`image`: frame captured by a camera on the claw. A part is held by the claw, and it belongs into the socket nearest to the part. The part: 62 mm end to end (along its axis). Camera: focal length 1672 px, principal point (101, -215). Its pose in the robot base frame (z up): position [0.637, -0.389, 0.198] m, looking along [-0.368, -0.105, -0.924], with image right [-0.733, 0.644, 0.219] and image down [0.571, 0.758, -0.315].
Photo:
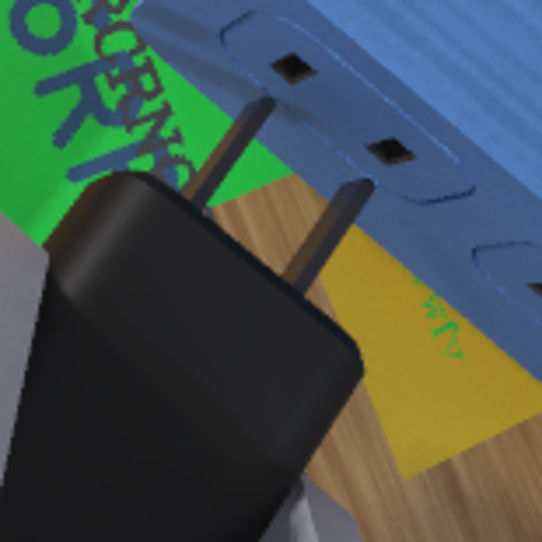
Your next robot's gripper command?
Move the part 0.5 mm right and 3.1 mm to the near side. Then slide it straight in.
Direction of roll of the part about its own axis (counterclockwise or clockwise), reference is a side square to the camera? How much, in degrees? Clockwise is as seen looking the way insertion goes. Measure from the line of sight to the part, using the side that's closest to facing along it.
12° clockwise
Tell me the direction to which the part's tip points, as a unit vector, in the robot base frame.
[-0.98, -0.20, 0.00]
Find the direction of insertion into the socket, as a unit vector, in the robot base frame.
[-0.98, -0.18, 0.00]
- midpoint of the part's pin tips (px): (312, 142)
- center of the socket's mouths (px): (341, 110)
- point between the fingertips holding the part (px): (97, 447)
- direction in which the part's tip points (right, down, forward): [0.59, -0.71, 0.38]
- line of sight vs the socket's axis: 71°
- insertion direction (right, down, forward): [0.61, -0.70, 0.38]
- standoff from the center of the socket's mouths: 3.5 mm
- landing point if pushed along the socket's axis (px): (331, 115)
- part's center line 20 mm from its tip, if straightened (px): (195, 303)
